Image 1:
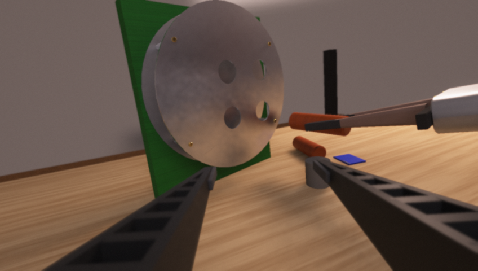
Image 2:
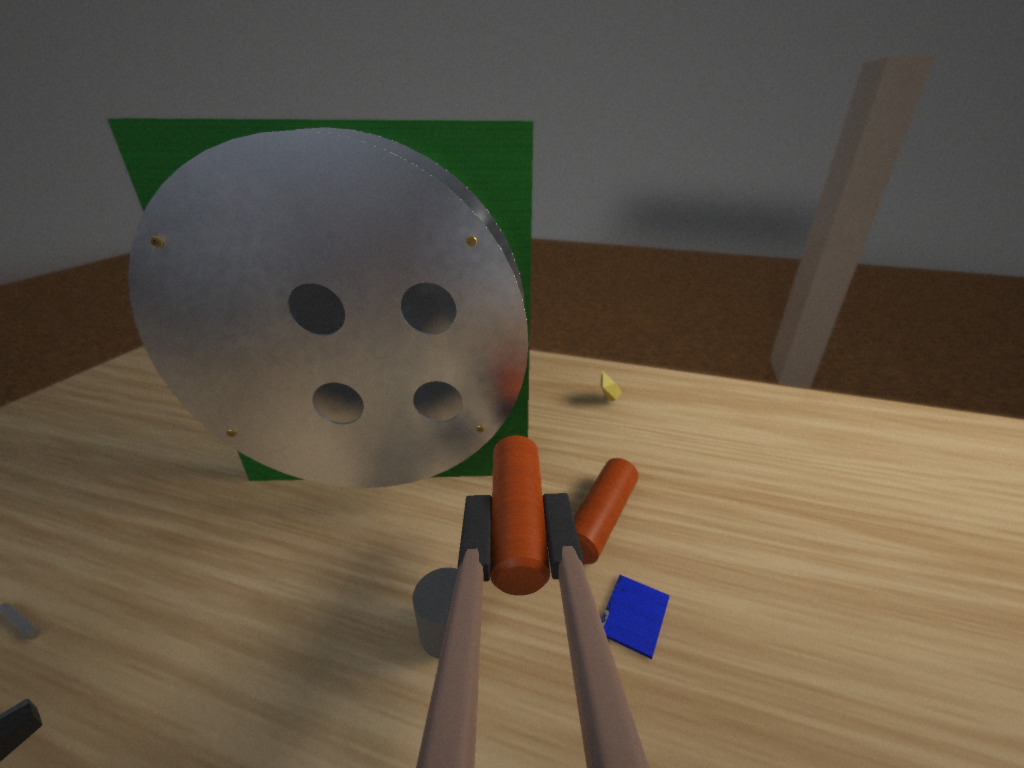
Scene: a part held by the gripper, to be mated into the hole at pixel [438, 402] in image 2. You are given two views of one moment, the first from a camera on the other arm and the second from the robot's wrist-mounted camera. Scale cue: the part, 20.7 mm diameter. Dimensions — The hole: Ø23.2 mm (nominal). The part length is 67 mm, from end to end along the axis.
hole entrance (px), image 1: [262, 110]
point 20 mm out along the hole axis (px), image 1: [276, 111]
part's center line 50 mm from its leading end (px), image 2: [518, 539]
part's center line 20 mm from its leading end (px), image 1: [307, 122]
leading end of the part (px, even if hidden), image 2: [515, 450]
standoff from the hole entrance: 15 mm
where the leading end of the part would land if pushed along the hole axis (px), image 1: [283, 120]
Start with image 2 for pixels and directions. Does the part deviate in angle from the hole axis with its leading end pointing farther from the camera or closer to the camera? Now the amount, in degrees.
closer, 3°
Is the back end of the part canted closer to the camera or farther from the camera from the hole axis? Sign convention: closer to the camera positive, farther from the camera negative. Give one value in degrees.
-3
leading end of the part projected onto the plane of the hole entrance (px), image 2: [514, 431]
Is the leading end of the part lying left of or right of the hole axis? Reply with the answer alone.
right
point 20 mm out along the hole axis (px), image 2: [432, 427]
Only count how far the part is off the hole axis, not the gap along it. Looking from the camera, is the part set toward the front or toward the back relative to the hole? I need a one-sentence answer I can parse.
It is set toward the back.
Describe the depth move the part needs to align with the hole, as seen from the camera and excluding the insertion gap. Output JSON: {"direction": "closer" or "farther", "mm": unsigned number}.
{"direction": "closer", "mm": 13}
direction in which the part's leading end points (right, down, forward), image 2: [-0.03, -0.55, 0.83]
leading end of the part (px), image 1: [292, 120]
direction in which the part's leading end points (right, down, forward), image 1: [-0.66, -0.14, 0.74]
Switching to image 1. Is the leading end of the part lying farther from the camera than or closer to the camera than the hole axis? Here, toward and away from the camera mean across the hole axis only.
farther
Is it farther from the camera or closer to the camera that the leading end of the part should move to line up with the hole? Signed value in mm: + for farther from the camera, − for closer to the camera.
-39
